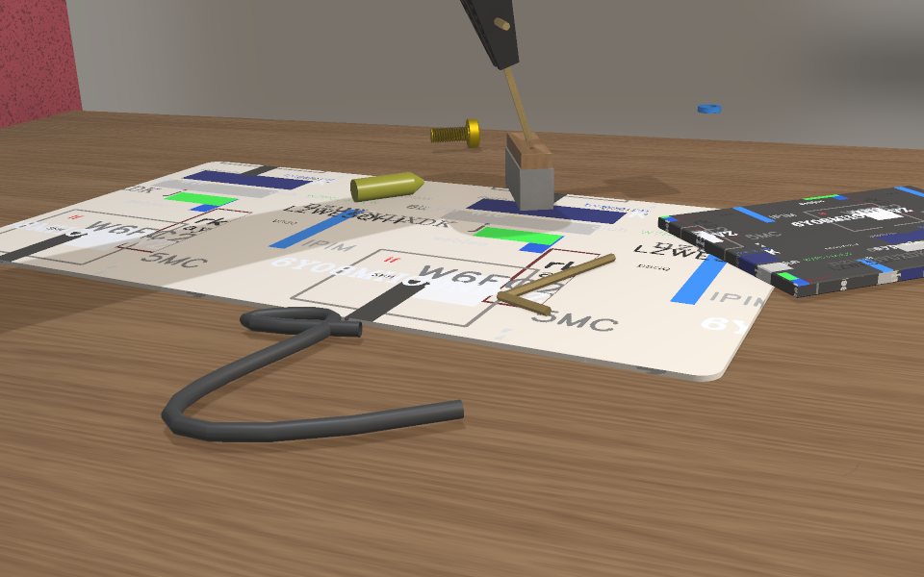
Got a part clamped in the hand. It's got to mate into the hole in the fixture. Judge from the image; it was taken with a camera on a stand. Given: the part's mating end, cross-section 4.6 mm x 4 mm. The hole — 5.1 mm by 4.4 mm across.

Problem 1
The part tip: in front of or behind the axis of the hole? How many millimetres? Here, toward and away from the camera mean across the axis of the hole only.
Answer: Can't tell exactly from this view: somewhere between 4.0 mm in front and 9.0 mm behind. I'd look again from closer, or from another side.
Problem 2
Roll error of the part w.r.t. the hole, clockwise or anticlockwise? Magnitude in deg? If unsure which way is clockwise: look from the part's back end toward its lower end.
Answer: Unclear from this view: probably between 17° clockwise and 46° anticlockwise. A closer look or another angle would help.
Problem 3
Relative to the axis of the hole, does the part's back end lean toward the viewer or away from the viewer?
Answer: Toward
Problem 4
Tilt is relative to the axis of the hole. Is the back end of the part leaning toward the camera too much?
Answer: Yes
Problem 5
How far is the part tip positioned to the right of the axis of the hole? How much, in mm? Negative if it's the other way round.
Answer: -0.3
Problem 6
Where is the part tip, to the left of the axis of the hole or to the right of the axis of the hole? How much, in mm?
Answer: Left, 0.3 mm
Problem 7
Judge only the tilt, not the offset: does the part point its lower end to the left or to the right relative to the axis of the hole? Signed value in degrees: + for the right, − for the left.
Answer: 16
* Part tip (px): [529, 140]
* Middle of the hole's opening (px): [530, 148]
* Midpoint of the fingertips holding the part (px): [506, 63]
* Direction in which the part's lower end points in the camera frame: [0.31, 0.81, 0.49]
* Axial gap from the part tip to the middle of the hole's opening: 4.4 mm
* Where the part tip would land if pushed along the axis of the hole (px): [529, 147]
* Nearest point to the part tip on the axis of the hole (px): [530, 141]
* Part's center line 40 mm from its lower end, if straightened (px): [529, 75]
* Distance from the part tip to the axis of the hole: 2.0 mm
